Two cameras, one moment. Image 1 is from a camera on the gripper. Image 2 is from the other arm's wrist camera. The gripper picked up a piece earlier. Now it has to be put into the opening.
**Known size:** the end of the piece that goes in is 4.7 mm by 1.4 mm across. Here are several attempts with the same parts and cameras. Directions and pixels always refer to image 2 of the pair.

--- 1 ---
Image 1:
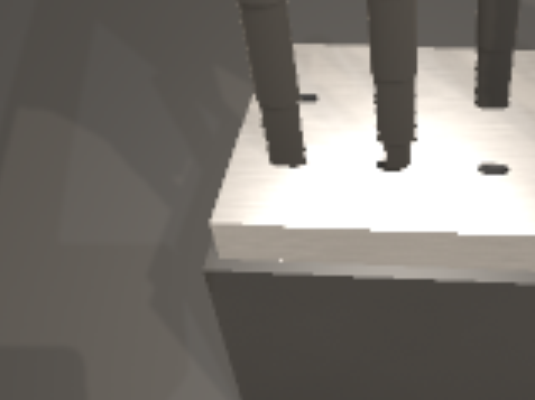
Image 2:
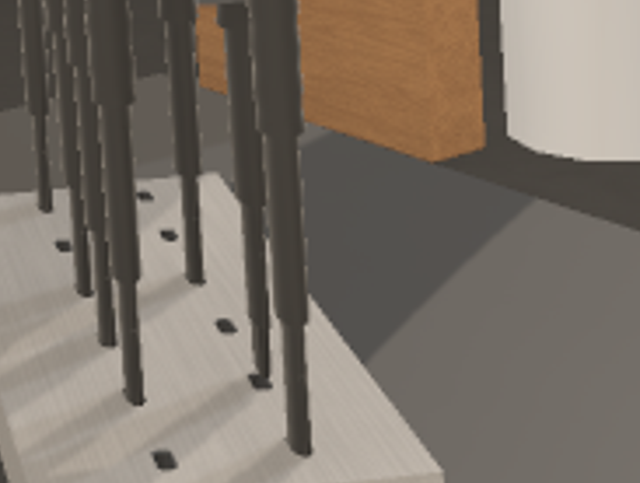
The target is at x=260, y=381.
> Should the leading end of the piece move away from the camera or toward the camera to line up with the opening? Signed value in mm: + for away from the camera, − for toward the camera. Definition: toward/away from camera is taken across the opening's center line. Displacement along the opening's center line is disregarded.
-1.6

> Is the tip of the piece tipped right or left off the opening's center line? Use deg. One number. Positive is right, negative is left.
0

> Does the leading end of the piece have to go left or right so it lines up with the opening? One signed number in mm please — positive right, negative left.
-0.4

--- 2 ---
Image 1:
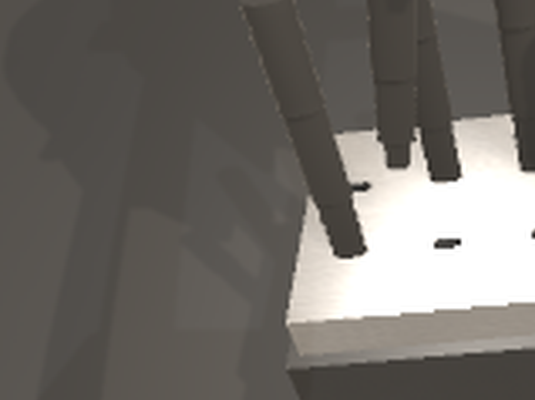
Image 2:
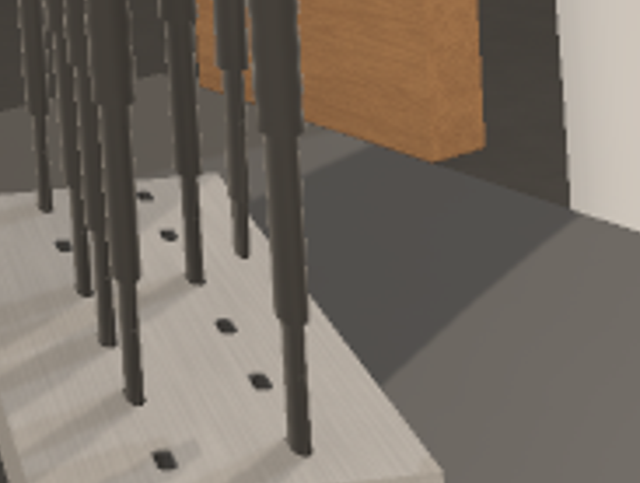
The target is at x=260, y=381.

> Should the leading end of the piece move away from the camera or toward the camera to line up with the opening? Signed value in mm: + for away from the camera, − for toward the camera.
6.9

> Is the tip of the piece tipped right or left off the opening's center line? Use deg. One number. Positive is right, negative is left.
-1

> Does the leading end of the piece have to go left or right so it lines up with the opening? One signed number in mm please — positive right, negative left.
1.3
